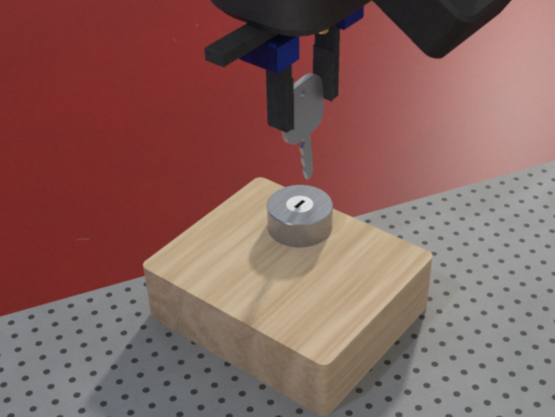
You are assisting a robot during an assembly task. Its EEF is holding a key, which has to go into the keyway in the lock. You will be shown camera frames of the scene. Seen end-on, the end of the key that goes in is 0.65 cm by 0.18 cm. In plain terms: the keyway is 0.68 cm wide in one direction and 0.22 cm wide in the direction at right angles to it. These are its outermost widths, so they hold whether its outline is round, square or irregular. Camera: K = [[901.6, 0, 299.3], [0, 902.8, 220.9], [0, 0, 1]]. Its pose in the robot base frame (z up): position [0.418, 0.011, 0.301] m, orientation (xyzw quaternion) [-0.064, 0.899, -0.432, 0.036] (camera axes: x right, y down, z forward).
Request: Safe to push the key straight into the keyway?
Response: Not yet. Swing the key's top 3.6° right, pivoting on its tip. Shift the key 4 mm left and 11 mm closer to the camera. Then slide it straight in.
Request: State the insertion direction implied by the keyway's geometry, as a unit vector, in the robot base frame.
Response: [0.00, 0.00, -1.00]
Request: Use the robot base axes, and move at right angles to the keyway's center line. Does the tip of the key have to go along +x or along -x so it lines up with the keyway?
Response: +x
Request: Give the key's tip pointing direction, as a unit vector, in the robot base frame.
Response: [-0.06, -0.02, -1.00]
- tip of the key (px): x=307, y=177
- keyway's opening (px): x=299, y=204
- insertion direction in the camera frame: [0.01, 0.78, 0.62]
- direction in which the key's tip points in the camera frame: [0.07, 0.77, 0.63]
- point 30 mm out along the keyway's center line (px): x=299, y=150
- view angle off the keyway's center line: 52.5°
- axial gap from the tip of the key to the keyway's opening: 7 mm
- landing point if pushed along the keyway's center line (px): x=308, y=190
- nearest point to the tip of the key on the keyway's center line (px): x=299, y=191
